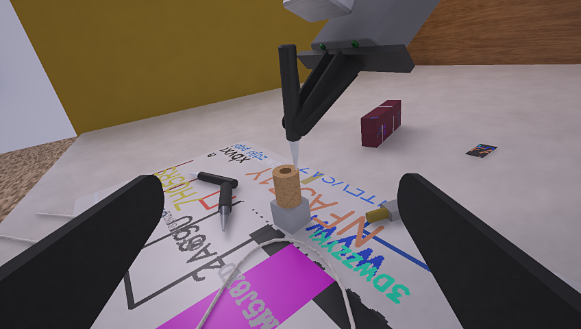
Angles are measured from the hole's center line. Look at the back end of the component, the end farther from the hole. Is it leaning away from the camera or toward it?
Toward it

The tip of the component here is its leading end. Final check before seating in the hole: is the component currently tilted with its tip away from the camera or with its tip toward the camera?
It is tilted with its tip 2.8° away from the camera.

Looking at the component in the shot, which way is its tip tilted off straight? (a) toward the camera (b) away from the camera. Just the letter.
b

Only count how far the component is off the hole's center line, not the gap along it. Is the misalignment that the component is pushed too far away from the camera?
No

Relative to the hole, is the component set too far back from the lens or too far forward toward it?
Too far forward toward the lens, 4.2 mm.

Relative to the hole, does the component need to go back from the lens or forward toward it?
Back from the lens, 4.2 mm.

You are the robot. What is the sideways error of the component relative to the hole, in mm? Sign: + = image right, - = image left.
+8.2 mm

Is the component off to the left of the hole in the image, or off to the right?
It's off to the right.

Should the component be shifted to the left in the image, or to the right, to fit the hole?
It should be shifted to the left.
